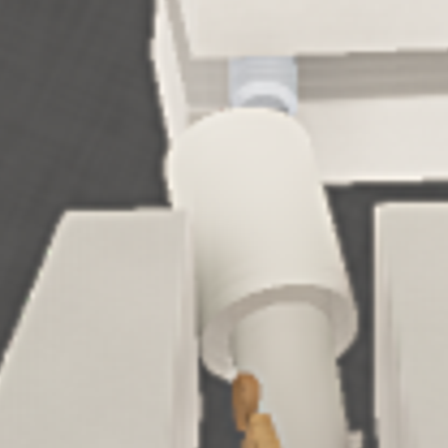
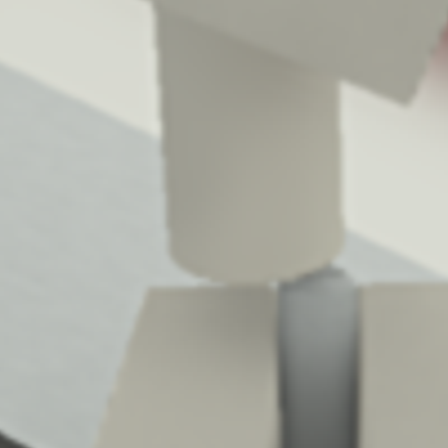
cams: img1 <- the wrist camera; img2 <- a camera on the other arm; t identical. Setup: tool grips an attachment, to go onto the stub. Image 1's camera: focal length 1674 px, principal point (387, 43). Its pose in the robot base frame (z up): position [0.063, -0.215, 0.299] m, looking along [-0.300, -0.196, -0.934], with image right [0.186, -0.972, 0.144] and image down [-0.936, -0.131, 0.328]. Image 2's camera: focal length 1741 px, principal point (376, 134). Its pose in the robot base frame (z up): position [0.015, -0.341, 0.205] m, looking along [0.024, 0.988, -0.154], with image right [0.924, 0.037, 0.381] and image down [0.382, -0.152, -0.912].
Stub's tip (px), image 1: (264, 111)
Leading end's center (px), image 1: (237, 156)
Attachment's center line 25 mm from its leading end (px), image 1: (299, 423)
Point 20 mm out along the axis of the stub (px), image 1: (265, 314)
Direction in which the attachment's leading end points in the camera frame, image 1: [-0.23, -0.68, 0.69]
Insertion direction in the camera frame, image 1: [-0.06, -0.66, 0.75]
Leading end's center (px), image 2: (256, 250)
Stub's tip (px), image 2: (316, 272)
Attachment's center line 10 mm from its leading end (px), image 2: (250, 105)
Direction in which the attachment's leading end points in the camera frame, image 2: [0.02, 0.95, 0.32]
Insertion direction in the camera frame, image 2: [0.00, 0.99, 0.15]
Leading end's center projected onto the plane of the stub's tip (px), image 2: (256, 267)
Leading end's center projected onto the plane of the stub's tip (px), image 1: (238, 145)
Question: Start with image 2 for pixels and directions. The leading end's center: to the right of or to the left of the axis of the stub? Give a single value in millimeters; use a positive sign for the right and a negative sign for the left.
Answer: -4
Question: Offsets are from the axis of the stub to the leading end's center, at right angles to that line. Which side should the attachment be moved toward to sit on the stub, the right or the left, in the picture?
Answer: right
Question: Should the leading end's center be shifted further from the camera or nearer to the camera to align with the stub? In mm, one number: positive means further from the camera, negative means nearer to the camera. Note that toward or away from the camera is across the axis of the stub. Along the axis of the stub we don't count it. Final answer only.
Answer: -2
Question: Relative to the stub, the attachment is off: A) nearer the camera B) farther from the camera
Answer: B
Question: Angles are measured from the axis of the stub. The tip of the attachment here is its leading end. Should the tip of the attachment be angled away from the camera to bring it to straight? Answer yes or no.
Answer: no
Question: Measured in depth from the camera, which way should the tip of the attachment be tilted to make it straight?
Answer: Toward the camera
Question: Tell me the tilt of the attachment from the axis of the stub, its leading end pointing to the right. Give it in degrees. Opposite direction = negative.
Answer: 1
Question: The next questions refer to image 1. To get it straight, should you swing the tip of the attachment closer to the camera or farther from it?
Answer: farther
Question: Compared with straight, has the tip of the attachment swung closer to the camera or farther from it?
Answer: closer
